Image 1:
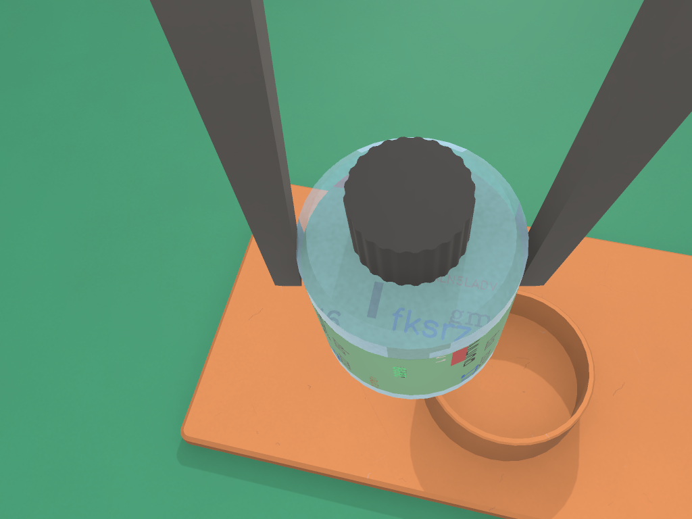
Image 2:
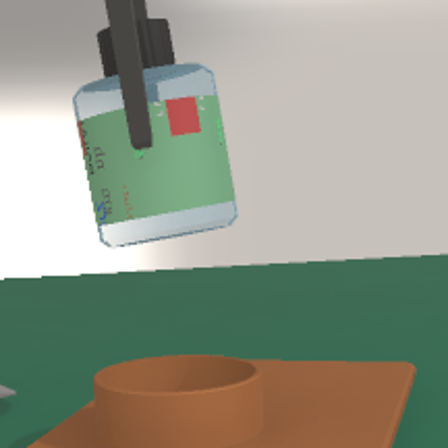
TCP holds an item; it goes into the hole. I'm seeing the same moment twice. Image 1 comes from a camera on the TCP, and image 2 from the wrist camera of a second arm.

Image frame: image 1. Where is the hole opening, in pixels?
x=509, y=361
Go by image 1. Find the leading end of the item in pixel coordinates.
x=412, y=313
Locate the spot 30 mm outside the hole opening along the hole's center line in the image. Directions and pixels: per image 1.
x=535, y=303
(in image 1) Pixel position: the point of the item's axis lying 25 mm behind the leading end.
x=410, y=266
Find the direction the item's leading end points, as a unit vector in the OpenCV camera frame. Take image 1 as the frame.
[0.09, 0.39, 0.92]
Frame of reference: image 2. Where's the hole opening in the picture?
x=177, y=372
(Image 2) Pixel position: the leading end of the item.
x=170, y=236
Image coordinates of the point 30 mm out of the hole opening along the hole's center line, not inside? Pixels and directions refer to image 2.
x=171, y=245
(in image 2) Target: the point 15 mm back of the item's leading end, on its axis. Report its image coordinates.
x=159, y=176
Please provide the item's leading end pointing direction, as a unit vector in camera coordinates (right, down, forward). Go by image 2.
[0.18, 0.96, 0.19]
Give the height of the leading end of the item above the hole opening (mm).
29.5
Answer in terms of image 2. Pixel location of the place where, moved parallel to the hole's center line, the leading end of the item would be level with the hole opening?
x=175, y=350
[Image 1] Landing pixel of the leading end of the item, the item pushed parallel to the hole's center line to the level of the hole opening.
x=405, y=368
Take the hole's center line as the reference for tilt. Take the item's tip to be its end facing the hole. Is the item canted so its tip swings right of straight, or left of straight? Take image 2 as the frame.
Right
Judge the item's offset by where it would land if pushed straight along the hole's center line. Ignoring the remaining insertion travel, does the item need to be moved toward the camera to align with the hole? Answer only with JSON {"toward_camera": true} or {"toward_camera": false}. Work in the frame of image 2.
{"toward_camera": true}
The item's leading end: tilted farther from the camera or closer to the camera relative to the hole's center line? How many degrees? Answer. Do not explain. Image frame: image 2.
5° closer
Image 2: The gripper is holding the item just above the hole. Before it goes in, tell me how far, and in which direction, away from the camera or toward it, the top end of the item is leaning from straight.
5 degrees, away from the camera
